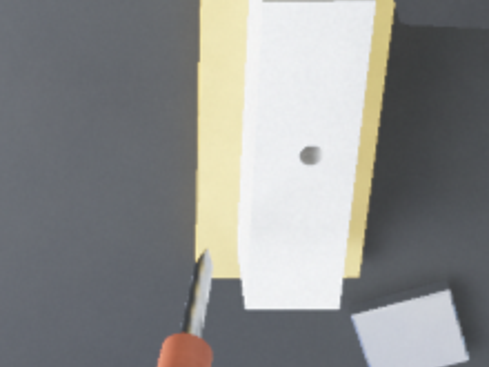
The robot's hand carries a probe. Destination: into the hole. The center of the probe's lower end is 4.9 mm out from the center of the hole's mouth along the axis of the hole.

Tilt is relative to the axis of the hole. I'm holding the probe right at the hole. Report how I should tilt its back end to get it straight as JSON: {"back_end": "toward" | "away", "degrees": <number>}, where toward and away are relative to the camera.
{"back_end": "away", "degrees": 4}
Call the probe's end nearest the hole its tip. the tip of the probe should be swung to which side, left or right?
left
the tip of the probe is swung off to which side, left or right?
right
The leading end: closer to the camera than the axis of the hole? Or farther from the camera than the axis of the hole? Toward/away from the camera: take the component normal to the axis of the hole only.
farther
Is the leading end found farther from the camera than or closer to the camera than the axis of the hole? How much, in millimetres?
farther, 13.4 mm
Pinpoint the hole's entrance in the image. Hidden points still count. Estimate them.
(311, 155)
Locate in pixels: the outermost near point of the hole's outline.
(309, 145)
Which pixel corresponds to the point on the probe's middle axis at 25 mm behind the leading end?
(188, 343)
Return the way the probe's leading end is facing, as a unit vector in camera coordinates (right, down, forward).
[0.19, -0.44, 0.88]
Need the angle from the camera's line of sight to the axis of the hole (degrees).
36°
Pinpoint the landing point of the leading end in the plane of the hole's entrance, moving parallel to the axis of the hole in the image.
(205, 231)
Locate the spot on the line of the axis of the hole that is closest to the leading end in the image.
(315, 171)
